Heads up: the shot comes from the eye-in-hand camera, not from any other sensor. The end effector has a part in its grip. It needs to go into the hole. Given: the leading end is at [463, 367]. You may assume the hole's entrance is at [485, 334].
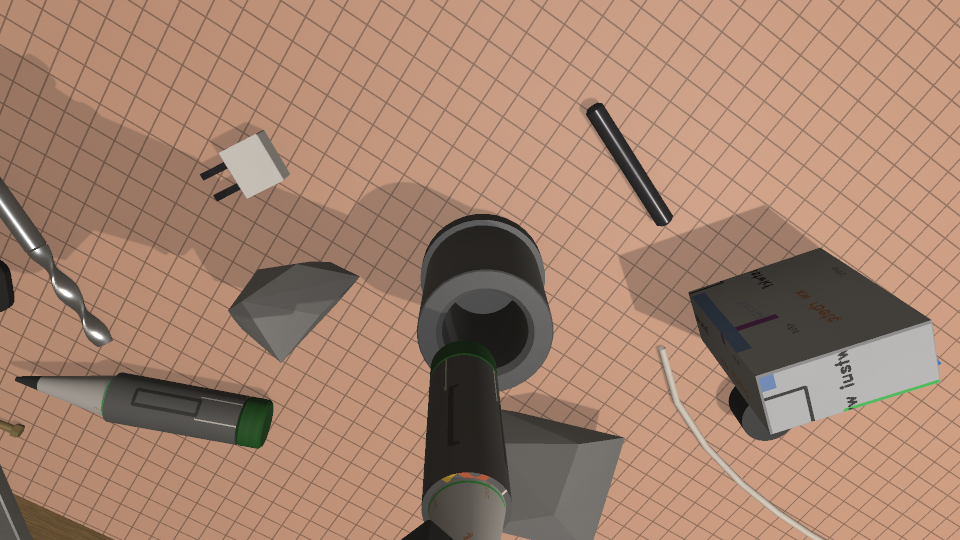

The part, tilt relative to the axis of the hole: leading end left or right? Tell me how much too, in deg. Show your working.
Leading end at [463, 367]
50 mm back along its center line: [466, 487]
If it were straight, that would be at [460, 483]
The difference has a component of 5.6 px right
At about 4.73 px/mm, that's 5.6 / 4.73 = 1.2 mm
Its back end leans asin(1.2 / 50) = 1° that way, so its leading end points left
So: left, 1°
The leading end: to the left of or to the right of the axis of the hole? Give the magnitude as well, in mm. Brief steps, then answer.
Leading end at [463, 367], hole at [485, 334]
Gap along the axis ≈ 9.5 mm
Pushed straight in, it lands at [463, 352]
Its miss has a component of 21.7 px left
Scale that way ≈ 3.41 px/mm
Offset = 21.7 / 3.41 = 6.4 mm
So: left, 6.4 mm
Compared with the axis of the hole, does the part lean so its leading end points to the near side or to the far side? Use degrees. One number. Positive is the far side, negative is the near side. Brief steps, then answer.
If it were straight, the part would be seen about 29° from end-on
It's seen about 30° from end-on
Its back end leans 30 - 29 = 1° to the far side, so its leading end points to the near side
So: -1
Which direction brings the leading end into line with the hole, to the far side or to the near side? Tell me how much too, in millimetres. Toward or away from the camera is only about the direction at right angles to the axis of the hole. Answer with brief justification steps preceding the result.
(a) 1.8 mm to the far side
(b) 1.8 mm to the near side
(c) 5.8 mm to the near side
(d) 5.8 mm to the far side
Leading end at [463, 367], hole at [485, 334]
Gap along the axis ≈ 9.5 mm
Pushed straight in, it lands at [463, 352]
Its miss has a component of 17.7 px to the far side
Scale that way ≈ 3.06 px/mm
Offset = 17.7 / 3.06 = 5.8 mm
So: c
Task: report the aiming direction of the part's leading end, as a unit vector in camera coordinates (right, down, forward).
[-0.04, -0.37, 0.93]
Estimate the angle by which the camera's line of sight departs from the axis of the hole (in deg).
26°
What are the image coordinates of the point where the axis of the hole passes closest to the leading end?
[485, 349]
